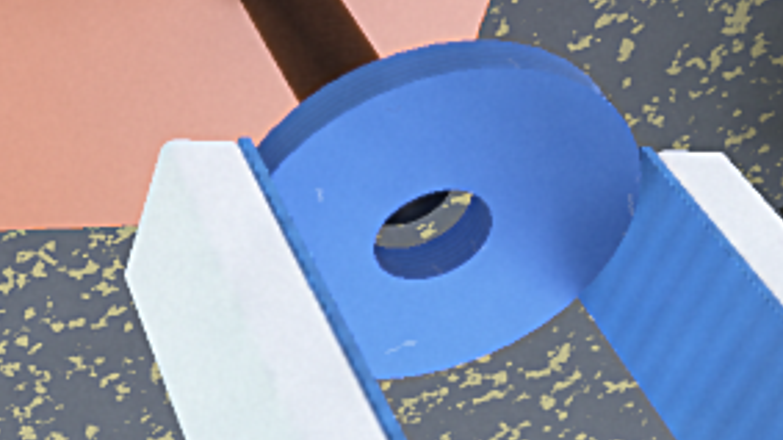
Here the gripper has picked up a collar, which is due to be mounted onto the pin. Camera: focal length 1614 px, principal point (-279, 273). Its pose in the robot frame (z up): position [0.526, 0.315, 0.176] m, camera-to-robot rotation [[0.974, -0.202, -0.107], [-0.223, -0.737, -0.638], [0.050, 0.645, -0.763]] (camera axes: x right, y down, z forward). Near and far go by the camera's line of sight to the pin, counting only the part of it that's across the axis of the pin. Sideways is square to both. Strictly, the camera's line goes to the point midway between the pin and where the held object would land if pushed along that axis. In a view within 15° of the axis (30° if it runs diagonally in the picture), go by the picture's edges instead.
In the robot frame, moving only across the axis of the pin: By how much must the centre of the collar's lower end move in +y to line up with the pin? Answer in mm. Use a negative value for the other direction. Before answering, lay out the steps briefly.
Move right ≈ 0.1 mm, along [0.91, 0.41, 0.00]
Move away from the camera ≈ -0.6 mm, along [0.41, -0.91, 0.00]
y: 0.1 × 0.41 + -0.6 × -0.91 = 0.6 mm
Answer: 0.6
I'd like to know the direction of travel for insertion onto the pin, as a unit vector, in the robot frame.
[0.00, 0.00, -1.00]
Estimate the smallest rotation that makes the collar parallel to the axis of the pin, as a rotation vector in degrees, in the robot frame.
[0, 0, 0]
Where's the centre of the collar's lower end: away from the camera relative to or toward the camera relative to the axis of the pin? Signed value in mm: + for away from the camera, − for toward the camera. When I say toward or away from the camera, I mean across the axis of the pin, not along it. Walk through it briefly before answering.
Leading end at (413, 204), pin at (405, 188)
Gap along the axis ≈ 1.5 mm
Pushed straight on, it lands at (406, 193)
Its miss has a component of 5.2 px away from the camera
Scale that way ≈ 8.54 px/mm
Offset = 5.2 / 8.54 = 0.6 mm
Answer: 0.6
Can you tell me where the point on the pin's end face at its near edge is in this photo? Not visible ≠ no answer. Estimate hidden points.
(387, 158)
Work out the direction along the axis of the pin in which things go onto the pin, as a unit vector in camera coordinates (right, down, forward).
[-0.05, -0.64, 0.76]
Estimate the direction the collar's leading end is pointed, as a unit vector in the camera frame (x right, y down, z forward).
[-0.05, -0.65, 0.76]
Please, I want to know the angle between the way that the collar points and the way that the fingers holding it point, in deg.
0 degrees
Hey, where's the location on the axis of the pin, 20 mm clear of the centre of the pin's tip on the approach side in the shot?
(505, 349)
